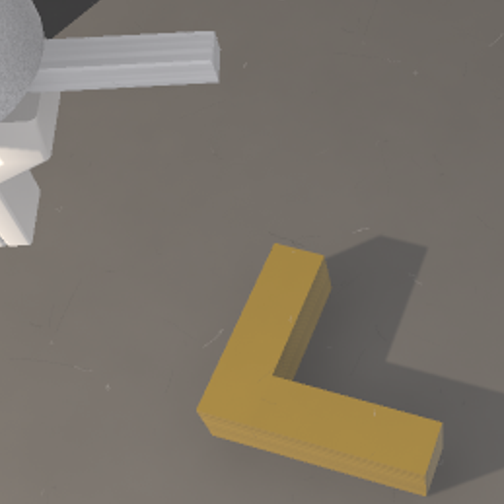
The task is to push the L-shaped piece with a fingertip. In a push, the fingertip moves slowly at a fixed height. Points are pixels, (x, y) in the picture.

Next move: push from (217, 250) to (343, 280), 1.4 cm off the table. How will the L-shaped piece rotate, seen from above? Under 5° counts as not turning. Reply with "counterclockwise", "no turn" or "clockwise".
clockwise
